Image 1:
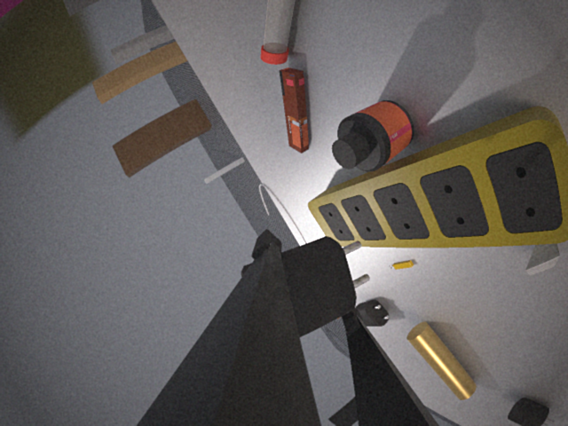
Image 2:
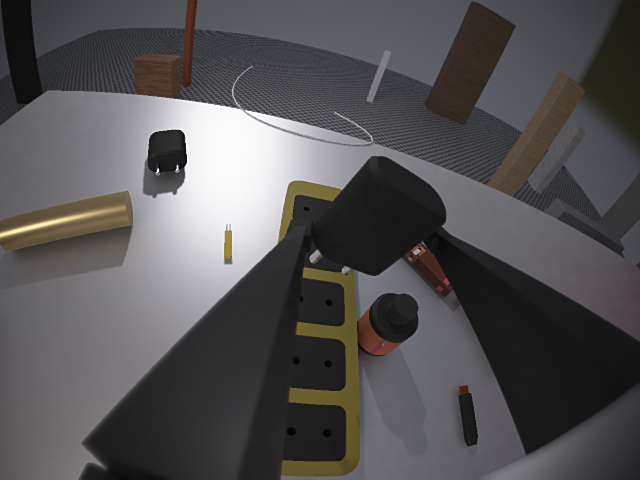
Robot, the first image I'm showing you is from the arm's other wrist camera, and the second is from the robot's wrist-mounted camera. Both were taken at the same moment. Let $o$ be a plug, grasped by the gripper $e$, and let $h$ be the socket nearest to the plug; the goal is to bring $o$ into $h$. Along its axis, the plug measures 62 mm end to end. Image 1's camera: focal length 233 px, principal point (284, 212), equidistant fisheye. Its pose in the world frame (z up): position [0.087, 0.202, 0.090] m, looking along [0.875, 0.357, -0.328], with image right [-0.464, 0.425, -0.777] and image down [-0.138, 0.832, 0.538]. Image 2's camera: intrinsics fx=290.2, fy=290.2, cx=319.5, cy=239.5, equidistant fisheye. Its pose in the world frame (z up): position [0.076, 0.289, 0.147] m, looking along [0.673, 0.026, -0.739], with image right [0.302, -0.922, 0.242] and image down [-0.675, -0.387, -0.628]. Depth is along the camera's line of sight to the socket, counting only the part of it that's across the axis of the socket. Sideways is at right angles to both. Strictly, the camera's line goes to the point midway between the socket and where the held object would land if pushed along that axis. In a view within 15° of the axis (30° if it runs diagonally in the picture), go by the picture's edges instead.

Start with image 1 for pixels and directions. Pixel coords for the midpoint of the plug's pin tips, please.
(363, 260)
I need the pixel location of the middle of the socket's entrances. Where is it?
(400, 213)
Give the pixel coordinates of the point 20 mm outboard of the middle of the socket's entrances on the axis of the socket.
(383, 232)
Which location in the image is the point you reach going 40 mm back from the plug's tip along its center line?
(298, 291)
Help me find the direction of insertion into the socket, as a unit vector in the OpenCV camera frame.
[0.78, -0.54, 0.33]
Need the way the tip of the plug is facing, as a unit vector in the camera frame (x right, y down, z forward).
[0.90, -0.28, 0.34]
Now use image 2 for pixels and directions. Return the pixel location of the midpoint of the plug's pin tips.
(329, 266)
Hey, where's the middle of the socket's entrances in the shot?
(314, 300)
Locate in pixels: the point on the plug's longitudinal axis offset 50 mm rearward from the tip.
(395, 204)
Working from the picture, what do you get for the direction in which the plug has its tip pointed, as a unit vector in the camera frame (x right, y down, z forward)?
[-0.51, 0.55, 0.66]
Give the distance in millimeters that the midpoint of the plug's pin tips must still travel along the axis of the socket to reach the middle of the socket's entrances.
43.5 mm
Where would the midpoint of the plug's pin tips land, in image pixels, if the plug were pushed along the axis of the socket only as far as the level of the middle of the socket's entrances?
(310, 305)
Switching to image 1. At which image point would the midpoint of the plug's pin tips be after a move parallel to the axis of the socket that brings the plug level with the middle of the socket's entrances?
(406, 216)
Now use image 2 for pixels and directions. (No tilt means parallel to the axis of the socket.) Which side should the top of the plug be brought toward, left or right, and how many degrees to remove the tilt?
Left, 16°
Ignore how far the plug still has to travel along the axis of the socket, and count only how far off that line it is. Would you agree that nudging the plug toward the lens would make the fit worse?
Yes
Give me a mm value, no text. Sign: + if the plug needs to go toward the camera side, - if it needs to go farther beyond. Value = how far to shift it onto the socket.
-4.1
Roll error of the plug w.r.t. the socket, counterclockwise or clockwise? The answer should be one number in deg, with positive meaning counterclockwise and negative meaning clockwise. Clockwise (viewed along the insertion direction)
0
